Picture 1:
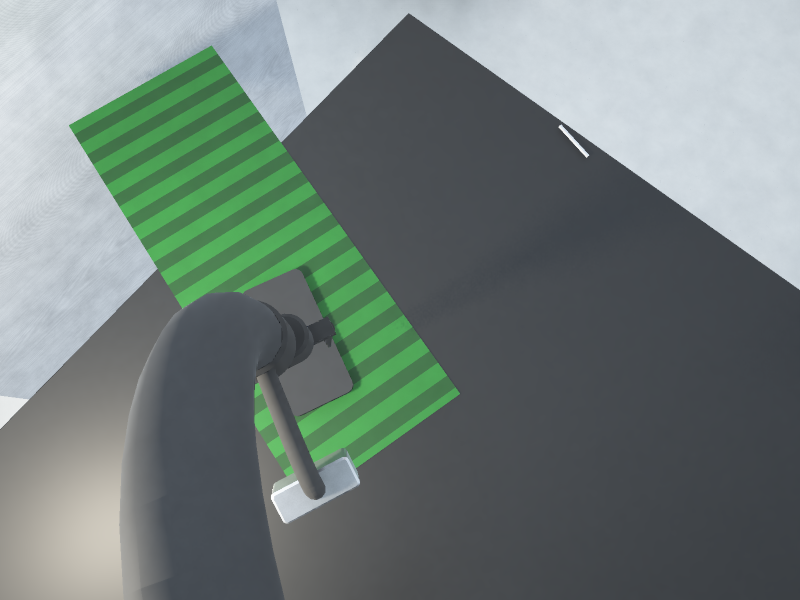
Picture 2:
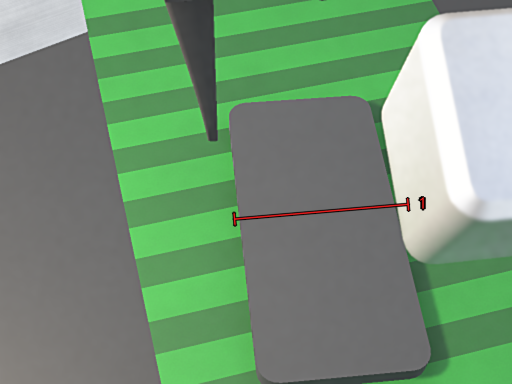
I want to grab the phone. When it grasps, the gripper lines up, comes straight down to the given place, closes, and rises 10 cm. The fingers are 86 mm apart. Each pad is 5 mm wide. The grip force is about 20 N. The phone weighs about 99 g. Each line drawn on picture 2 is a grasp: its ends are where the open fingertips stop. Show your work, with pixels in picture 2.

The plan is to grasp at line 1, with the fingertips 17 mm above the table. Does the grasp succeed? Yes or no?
Open fingertips: [234, 219] and [408, 204]
Way in: clear.
Between the pads: nothing. They close 7 mm short of it.
Answer: No
